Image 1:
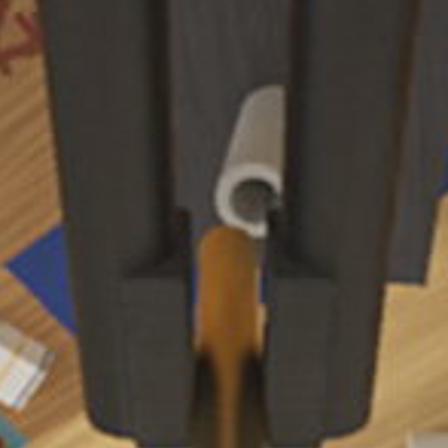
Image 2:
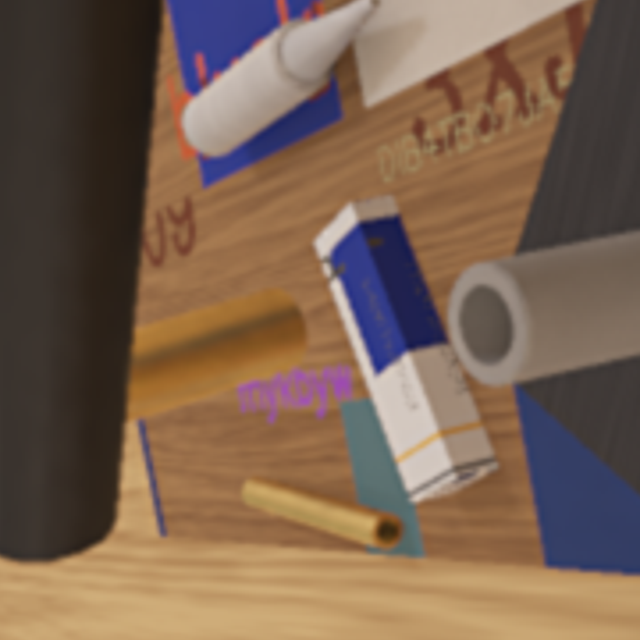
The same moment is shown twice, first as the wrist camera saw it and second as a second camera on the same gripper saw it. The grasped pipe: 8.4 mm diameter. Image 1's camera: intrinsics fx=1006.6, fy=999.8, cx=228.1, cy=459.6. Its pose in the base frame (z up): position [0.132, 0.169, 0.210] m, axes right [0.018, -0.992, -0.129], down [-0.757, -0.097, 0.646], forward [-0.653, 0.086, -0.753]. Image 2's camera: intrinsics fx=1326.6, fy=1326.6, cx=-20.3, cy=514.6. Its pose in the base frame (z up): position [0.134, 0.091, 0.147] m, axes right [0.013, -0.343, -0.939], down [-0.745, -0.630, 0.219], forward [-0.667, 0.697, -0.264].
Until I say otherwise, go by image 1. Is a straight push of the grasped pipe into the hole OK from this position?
No. Swing the grasped pipe's rear end 7° left, pivoting on its tip. Move the grasped pipe 2.1 mm right and 3.9 mm to the far side. Then guide it straight in.
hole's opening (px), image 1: [254, 201]
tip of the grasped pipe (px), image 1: [228, 250]
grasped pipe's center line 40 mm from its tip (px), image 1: [228, 422]
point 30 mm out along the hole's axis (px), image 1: [232, 294]
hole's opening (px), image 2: [485, 325]
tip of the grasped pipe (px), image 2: [280, 328]
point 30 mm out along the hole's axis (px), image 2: [235, 379]
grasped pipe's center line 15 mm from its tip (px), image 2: [154, 368]
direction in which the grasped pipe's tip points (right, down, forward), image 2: [0.89, -0.30, 0.35]
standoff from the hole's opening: 24.9 mm
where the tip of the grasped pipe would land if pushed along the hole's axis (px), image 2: [488, 285]
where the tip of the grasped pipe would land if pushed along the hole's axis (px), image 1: [248, 177]
